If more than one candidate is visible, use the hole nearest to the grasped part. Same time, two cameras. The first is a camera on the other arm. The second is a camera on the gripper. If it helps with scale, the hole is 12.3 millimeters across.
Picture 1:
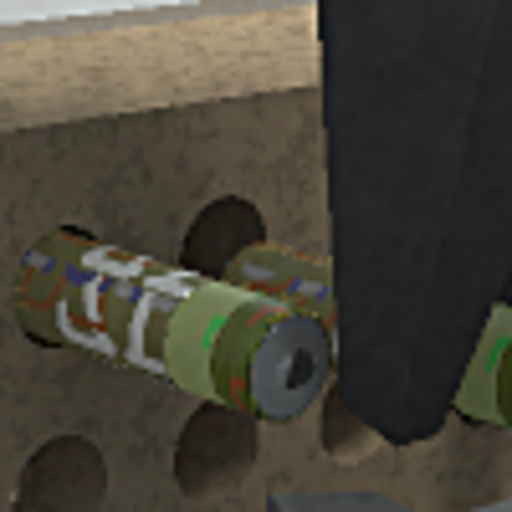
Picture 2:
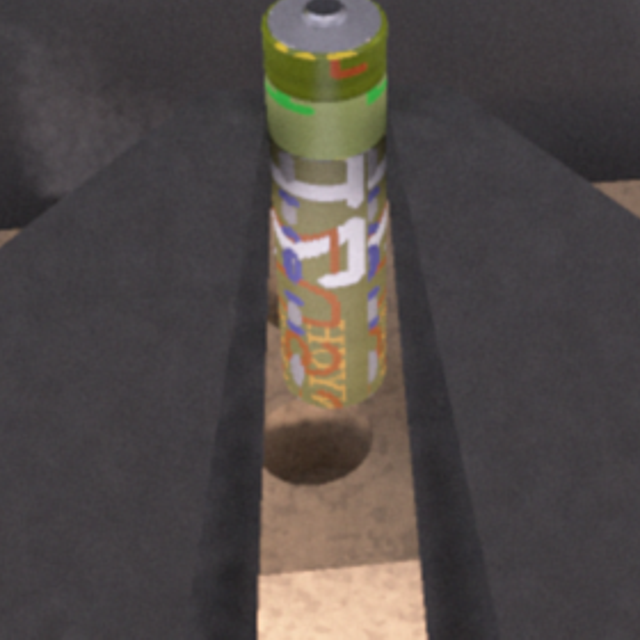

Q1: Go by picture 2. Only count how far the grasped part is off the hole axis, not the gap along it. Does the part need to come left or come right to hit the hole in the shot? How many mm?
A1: Left, 3 mm
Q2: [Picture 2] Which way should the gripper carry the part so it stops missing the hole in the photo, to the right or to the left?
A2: It should carry it to the left.
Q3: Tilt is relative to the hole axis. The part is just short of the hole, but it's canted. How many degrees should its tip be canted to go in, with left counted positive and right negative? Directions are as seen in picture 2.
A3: -3°
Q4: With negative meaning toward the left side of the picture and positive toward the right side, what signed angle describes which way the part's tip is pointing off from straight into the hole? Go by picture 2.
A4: -3°
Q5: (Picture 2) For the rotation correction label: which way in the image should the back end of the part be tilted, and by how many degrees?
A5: Left, 3°
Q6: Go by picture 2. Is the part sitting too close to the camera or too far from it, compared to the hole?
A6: Too far
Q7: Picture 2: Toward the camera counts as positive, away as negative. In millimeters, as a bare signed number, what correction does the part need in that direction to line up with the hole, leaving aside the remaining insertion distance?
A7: 2
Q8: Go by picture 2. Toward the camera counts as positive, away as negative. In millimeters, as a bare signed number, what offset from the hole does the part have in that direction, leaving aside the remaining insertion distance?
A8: -2
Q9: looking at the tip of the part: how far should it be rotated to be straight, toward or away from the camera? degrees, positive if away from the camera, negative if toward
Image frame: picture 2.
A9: -3°
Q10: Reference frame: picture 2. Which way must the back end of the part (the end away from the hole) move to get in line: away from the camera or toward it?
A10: Away from the camera
